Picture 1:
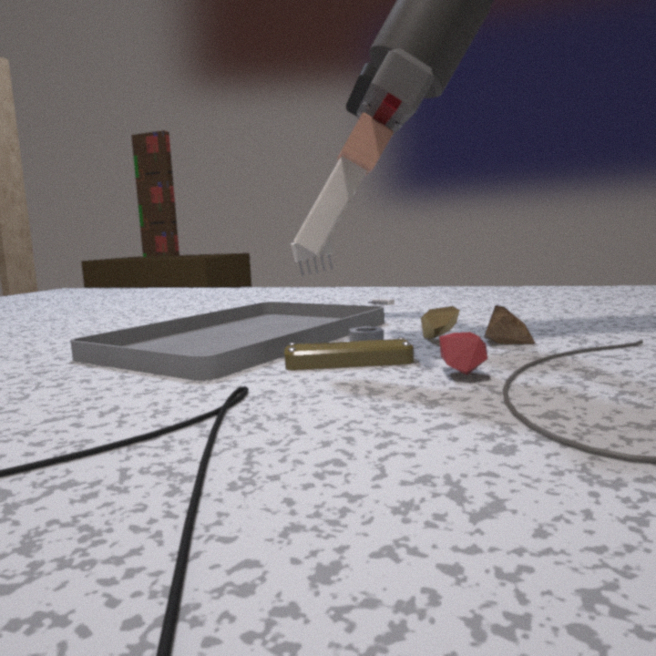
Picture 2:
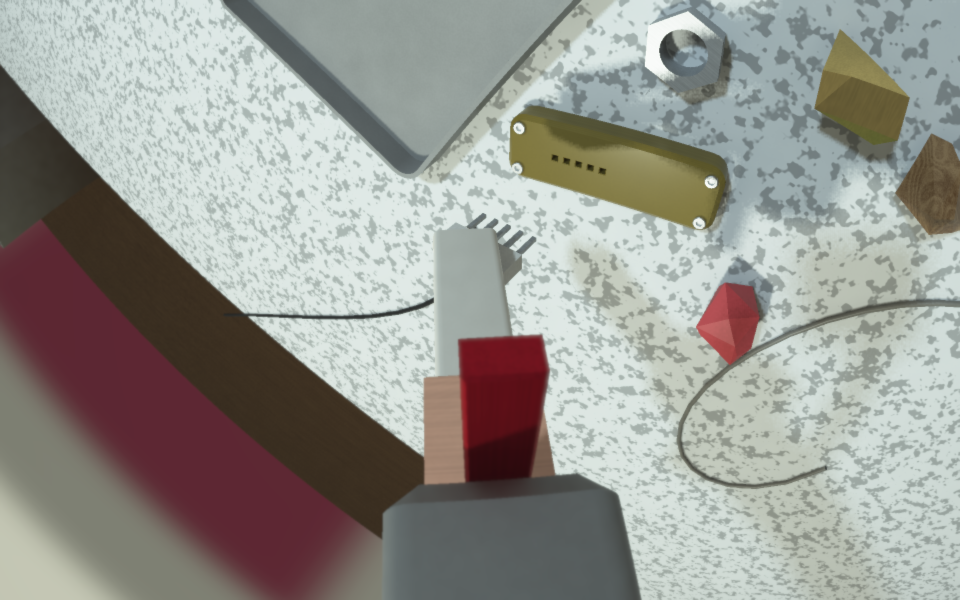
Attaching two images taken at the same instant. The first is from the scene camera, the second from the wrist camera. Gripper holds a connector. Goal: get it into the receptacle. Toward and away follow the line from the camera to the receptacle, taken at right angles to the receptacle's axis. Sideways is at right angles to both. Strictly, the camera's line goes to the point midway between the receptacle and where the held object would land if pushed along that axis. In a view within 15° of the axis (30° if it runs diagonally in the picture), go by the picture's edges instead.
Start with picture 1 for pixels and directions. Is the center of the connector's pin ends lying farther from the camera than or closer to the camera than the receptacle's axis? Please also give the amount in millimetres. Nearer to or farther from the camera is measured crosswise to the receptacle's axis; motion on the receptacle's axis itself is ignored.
Closer, 0.4 mm
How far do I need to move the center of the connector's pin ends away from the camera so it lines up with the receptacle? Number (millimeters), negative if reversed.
+0.4
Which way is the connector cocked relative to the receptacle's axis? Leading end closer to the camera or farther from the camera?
Farther
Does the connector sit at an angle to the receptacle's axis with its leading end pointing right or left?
Right
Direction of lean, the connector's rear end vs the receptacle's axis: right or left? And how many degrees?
Left, 10.2 degrees
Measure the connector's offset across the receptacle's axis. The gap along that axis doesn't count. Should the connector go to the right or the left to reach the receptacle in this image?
The right
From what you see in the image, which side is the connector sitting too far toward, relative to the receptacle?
The left
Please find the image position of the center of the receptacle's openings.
(329, 346)
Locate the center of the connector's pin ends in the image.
(317, 272)
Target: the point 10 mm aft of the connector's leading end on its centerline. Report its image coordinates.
(314, 258)
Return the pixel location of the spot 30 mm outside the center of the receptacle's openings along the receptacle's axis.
(327, 303)
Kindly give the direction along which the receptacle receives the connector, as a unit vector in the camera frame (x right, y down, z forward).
[0.04, 0.99, 0.17]
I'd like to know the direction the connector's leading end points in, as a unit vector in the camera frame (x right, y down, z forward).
[0.22, 0.94, 0.25]
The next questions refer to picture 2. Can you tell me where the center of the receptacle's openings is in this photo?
(578, 164)
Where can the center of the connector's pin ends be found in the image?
(508, 226)
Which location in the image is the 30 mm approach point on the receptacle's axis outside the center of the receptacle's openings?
(550, 199)
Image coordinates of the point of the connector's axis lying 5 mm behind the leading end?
(499, 234)
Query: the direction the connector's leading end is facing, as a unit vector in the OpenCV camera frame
[0.62, -0.60, 0.50]
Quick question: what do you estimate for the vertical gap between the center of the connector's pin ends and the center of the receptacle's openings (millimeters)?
51.7 mm
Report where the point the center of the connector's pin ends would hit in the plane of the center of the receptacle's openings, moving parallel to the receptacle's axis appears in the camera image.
(564, 161)
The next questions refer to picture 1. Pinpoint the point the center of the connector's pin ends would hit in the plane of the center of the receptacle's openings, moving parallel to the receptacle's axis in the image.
(320, 346)
